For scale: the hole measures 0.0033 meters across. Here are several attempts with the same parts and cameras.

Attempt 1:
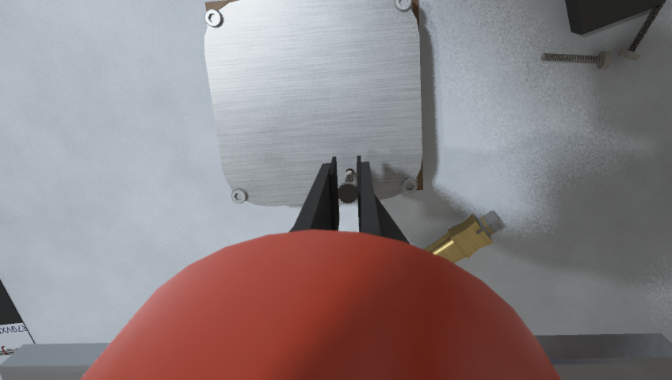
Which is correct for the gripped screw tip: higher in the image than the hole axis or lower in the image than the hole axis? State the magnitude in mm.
higher, 0.1 mm
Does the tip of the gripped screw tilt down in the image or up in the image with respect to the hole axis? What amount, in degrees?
0°
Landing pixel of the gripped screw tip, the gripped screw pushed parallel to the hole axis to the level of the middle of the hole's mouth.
[349, 172]

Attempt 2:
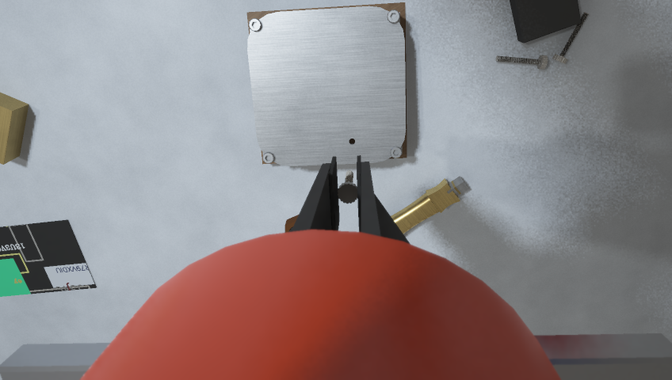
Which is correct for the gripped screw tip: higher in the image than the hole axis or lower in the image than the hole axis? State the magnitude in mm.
higher, 1.0 mm
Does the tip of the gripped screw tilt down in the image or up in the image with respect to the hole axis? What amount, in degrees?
0°
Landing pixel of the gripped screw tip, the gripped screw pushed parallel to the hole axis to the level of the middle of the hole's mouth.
[352, 139]

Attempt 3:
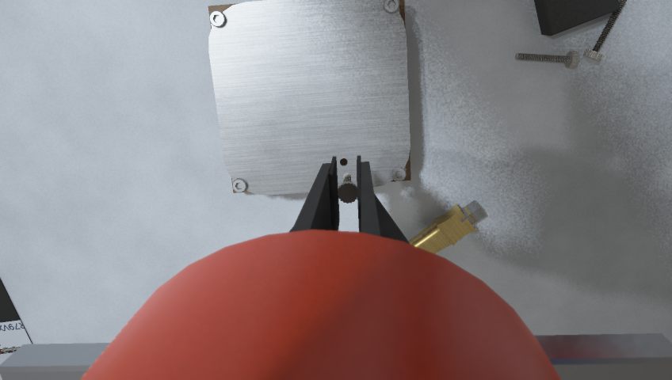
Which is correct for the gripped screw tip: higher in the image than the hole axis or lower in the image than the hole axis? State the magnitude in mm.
lower, 2.1 mm
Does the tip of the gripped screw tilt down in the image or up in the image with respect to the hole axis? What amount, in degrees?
0°
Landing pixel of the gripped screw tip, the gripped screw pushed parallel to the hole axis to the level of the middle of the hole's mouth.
[346, 167]

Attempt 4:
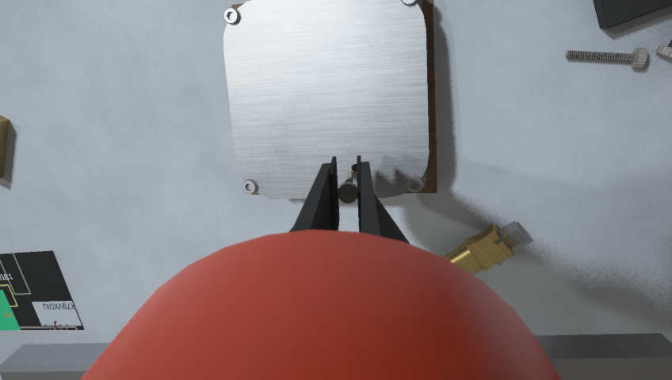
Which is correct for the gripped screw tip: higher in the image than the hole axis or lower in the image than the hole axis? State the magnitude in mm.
lower, 1.9 mm
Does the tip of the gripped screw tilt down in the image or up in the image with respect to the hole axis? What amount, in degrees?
up, 4°
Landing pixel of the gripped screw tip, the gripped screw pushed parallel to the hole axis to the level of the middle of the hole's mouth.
[351, 172]
